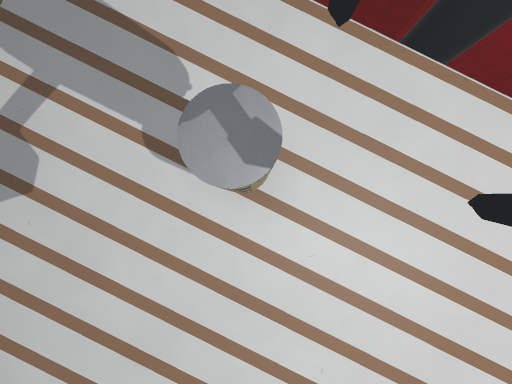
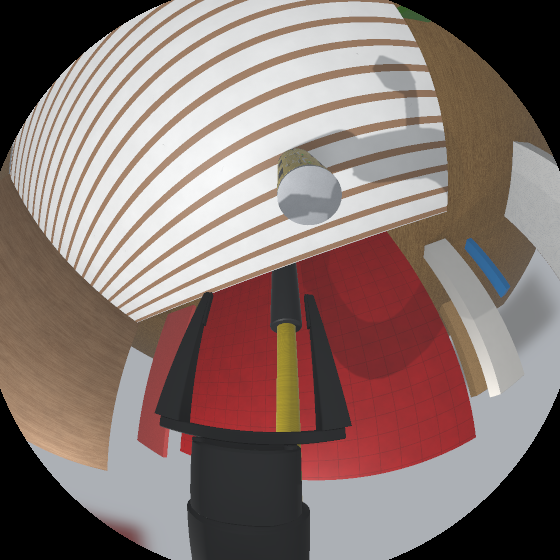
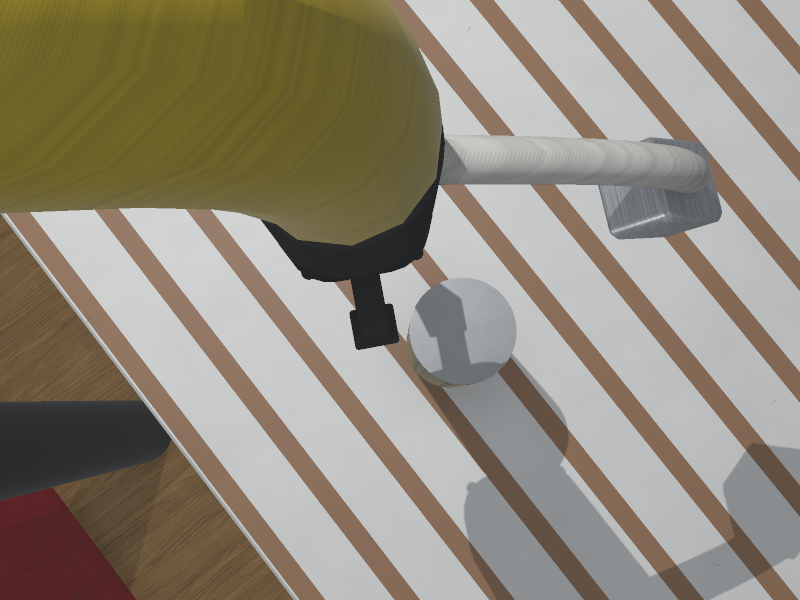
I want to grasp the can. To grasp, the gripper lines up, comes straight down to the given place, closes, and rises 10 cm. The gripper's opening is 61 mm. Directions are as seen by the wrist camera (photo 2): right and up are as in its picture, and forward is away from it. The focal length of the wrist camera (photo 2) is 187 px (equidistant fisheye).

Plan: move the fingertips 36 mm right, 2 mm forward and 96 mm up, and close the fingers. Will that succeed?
No

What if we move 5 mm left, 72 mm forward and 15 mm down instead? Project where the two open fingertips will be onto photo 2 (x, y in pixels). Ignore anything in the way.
(232, 303) and (290, 304)

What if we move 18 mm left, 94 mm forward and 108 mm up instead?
(229, 201) and (278, 200)
